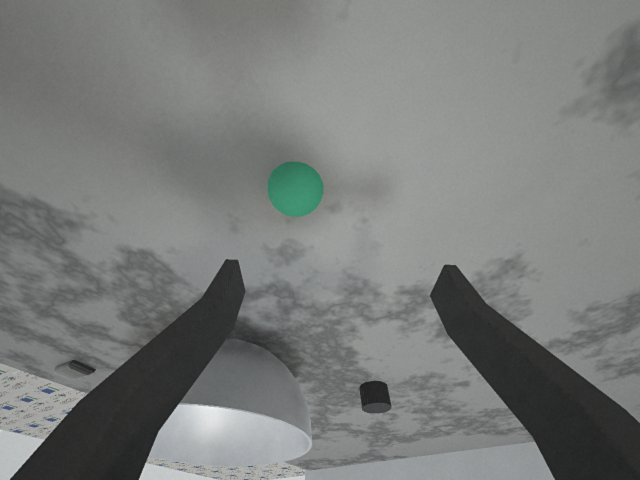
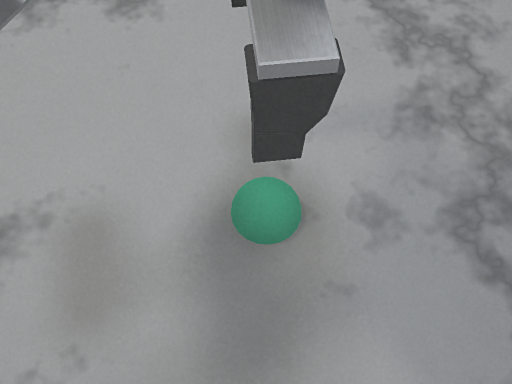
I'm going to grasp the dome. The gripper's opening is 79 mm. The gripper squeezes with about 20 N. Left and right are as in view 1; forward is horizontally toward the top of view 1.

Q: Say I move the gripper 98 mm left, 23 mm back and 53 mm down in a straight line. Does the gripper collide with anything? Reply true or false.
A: false
